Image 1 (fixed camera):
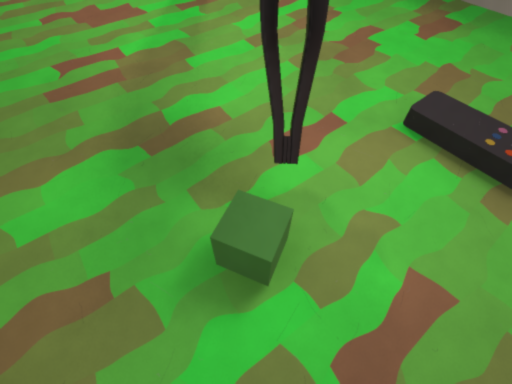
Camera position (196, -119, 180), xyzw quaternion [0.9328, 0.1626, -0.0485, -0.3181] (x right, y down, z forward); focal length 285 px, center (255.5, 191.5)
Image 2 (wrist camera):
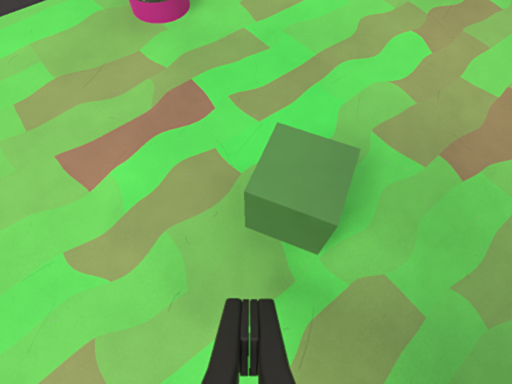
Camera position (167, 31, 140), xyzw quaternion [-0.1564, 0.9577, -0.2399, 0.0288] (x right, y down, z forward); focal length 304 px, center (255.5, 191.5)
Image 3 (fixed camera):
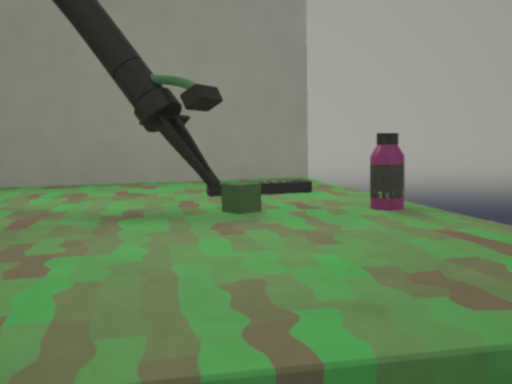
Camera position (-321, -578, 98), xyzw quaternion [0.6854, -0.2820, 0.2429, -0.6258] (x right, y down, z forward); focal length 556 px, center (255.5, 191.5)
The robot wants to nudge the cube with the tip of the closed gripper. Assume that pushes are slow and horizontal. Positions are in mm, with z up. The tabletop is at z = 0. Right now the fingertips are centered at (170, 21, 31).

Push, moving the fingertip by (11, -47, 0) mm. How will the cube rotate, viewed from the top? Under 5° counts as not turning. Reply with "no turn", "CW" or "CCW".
CW
